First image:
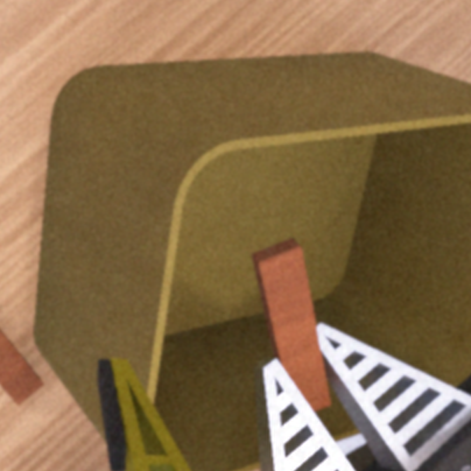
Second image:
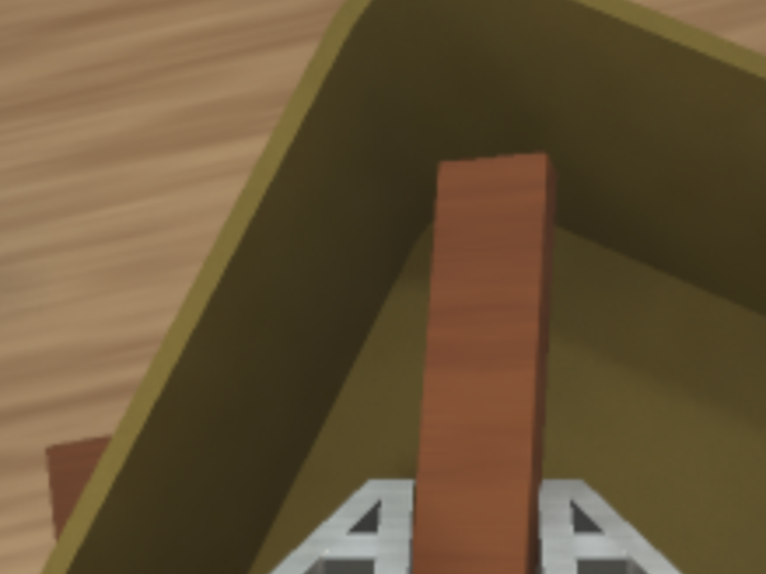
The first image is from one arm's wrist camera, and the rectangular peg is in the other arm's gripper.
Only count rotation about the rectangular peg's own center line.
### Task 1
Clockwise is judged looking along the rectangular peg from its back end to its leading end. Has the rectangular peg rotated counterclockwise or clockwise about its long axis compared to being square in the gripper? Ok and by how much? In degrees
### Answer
counterclockwise, 17 deg
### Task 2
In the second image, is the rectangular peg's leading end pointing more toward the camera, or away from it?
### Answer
away
